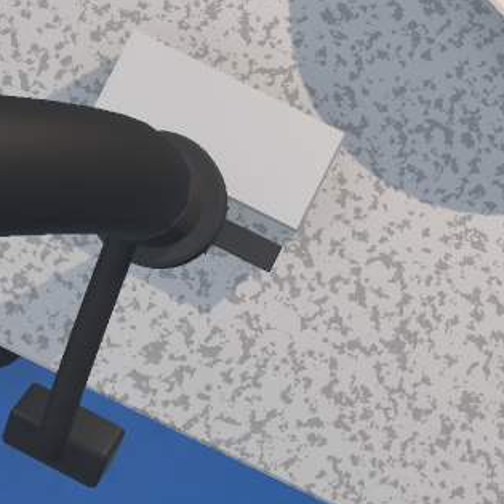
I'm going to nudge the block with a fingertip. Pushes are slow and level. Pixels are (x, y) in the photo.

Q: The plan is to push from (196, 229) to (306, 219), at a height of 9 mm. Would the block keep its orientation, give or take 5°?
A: No
